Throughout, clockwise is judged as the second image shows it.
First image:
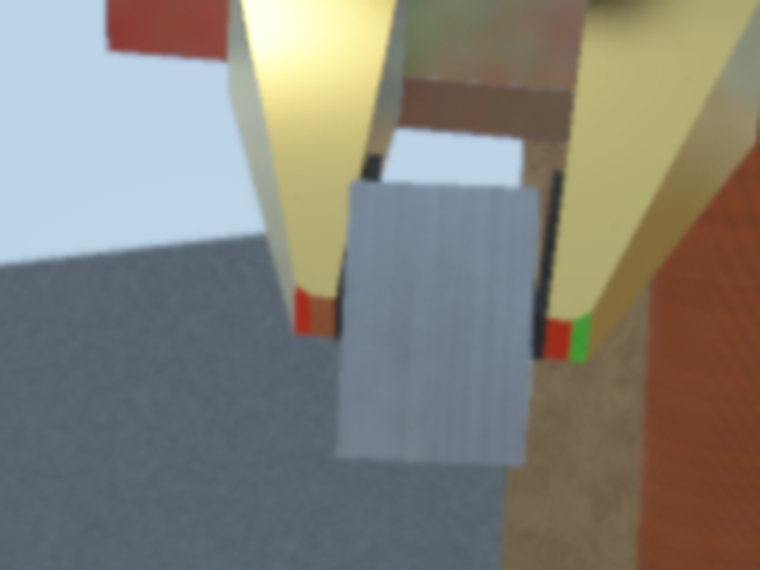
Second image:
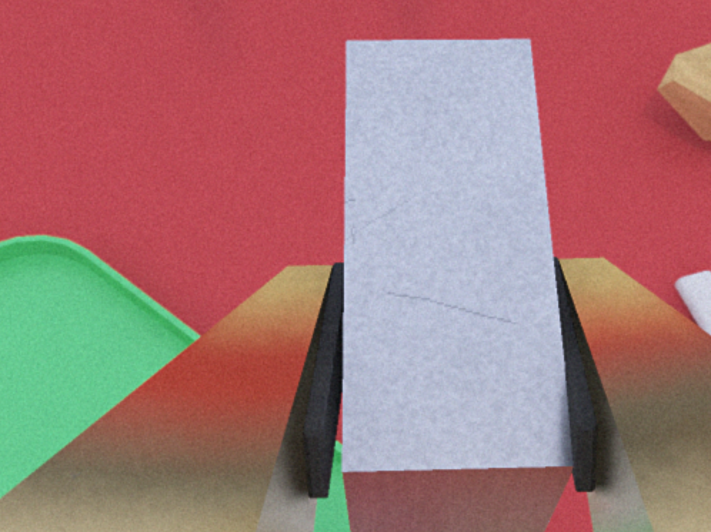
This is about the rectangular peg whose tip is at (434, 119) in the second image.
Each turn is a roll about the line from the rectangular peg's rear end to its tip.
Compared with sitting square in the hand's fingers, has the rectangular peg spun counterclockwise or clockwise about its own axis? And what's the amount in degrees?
Clockwise, 3 degrees
